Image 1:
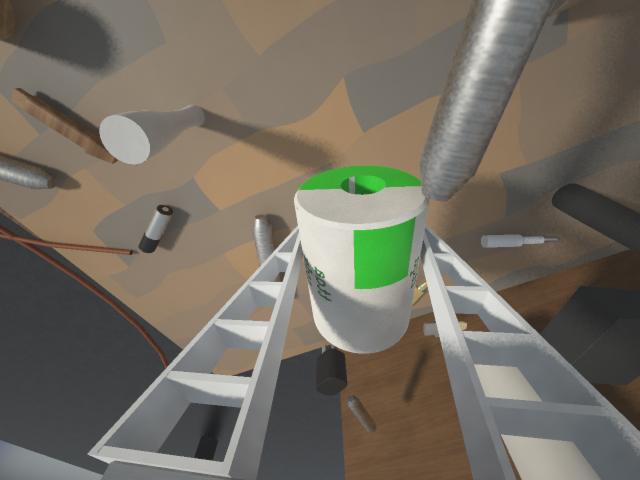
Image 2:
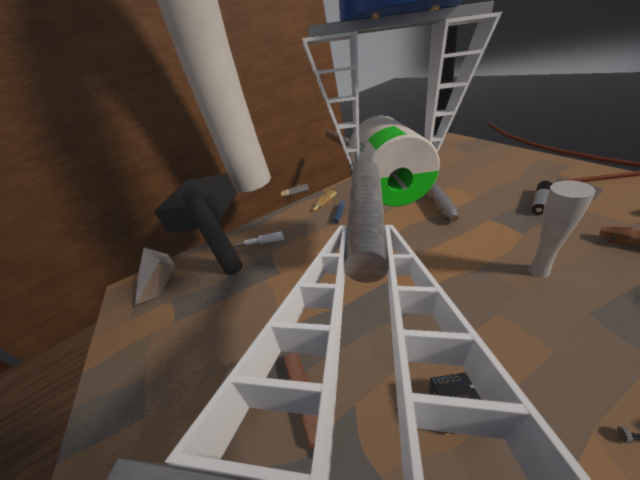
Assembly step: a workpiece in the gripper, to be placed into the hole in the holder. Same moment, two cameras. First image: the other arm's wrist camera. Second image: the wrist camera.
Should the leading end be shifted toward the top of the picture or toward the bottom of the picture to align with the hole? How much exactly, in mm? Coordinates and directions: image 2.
Down, 11 mm
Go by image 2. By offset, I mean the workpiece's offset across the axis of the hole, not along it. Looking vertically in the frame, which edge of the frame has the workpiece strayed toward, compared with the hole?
The top edge
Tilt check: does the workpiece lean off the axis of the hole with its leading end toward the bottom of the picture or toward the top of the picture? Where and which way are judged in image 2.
Up
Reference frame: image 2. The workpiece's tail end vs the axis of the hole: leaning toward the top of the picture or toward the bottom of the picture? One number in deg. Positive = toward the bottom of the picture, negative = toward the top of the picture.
5.3
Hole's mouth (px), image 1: x=362, y=184
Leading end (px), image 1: x=435, y=195
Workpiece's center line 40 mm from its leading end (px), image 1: x=486, y=63
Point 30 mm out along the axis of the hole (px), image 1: x=362, y=105
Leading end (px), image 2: x=365, y=166
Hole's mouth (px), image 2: x=400, y=179
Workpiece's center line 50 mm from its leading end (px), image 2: x=365, y=204
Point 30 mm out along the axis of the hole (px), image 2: x=415, y=197
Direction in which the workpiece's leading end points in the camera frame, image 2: [0.14, -0.62, 0.77]
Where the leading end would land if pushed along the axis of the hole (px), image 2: x=365, y=165
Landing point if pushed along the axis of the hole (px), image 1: x=434, y=198
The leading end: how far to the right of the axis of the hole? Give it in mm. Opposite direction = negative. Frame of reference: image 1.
27
